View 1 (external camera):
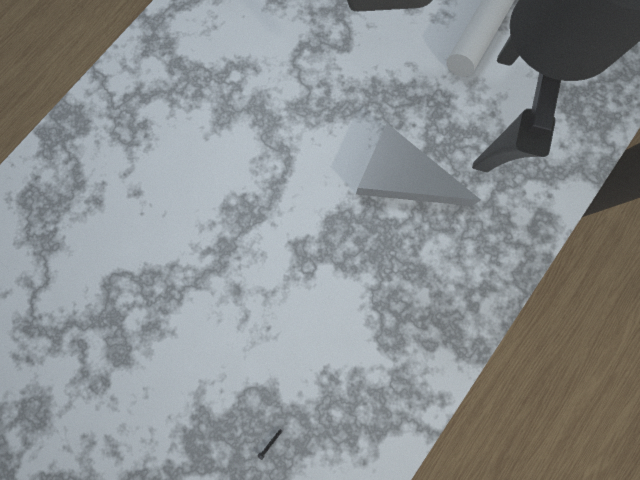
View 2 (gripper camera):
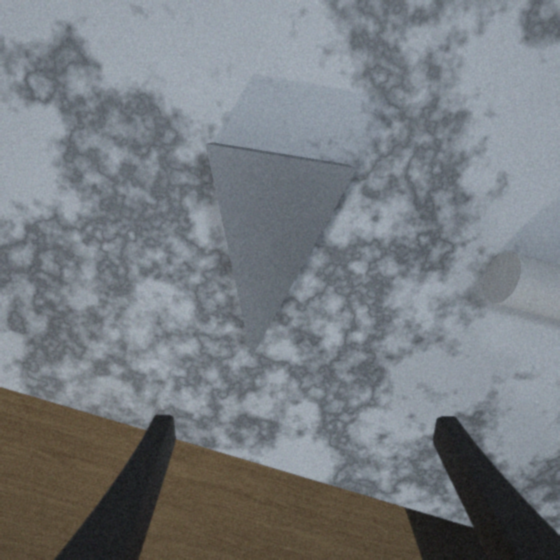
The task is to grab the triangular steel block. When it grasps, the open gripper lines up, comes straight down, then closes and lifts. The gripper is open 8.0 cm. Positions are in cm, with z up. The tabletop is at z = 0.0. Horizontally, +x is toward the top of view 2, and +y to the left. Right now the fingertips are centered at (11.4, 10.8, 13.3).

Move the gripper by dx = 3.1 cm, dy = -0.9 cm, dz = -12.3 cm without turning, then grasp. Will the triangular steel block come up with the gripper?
No
